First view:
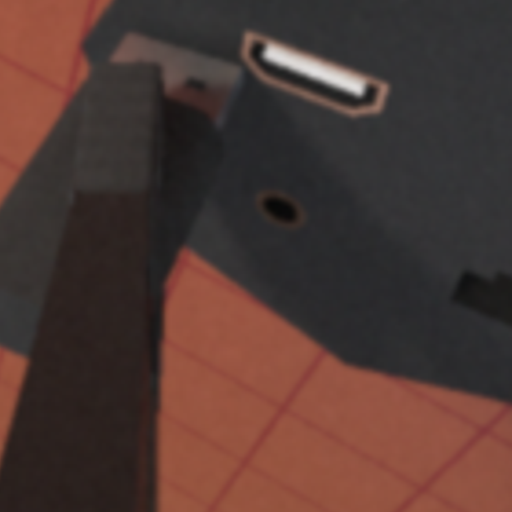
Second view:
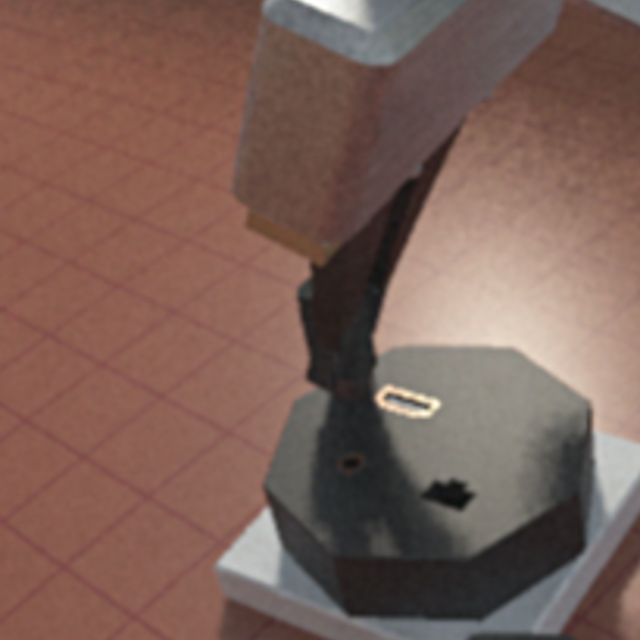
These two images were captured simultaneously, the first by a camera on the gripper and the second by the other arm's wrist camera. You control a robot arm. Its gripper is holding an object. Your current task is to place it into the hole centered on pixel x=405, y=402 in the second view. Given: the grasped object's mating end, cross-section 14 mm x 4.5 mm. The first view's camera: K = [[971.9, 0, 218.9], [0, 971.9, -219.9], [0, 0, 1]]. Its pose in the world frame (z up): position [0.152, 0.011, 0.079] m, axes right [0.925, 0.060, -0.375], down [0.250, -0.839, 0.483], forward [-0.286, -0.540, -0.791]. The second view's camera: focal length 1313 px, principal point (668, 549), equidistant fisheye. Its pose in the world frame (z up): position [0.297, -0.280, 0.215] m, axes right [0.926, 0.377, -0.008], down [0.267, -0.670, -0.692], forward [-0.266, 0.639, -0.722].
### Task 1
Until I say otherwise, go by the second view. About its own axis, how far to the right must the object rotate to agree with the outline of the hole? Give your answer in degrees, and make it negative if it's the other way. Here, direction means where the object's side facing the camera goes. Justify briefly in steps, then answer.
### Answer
Across its tip, its midline runs from (327, 390) to (374, 400)
Matched to the hole, that would run from (329, 388) to (373, 401)
So it's rolled about 6° to the right
Final answer: -6

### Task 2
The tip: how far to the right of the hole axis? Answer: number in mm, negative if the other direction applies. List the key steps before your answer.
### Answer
Tip at (351, 395), hole at (405, 402)
Gap along the axis ≈ 1.1 mm
Pushed straight in, it lands at (351, 398)
Its miss has a component of 52.1 px to the left
Scale that way ≈ 3.93 px/mm
Offset = 52.1 / 3.93 = 13.3 mm
Final answer: -13.3

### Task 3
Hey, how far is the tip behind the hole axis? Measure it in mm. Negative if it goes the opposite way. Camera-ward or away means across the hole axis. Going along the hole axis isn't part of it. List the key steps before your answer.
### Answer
The second view: tip at (351, 395), hole at (405, 402)
The first view: tip at (185, 61), hole at (311, 77)
Let g be the gap along the axis, d the offset away from the second view's camera, and s the offset to the right in the second view
s ≈ -13.3 mm
In the second view it looks 4.6 mm out along the axis: 0.78 g + 0.62 d + 0.02 s = 4.6
In the first view it looks 4.4 mm out along the axis: 0.76 g - 0.44 d - 0.48 s = 4.4
Solving: g = 1.1 mm, d = 6.4 mm
Final answer: 6.4
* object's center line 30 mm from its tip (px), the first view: (50, 300)
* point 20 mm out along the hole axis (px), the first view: (246, 234)
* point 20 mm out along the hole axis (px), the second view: (394, 339)
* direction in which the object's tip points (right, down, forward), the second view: [0.01, 0.69, 0.72]
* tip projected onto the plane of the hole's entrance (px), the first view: (189, 55)

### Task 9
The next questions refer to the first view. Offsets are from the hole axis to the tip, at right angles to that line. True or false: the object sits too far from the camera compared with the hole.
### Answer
True

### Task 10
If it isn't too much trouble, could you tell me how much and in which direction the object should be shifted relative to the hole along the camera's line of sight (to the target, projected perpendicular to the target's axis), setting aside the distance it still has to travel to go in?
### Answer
6.5 mm toward the camera
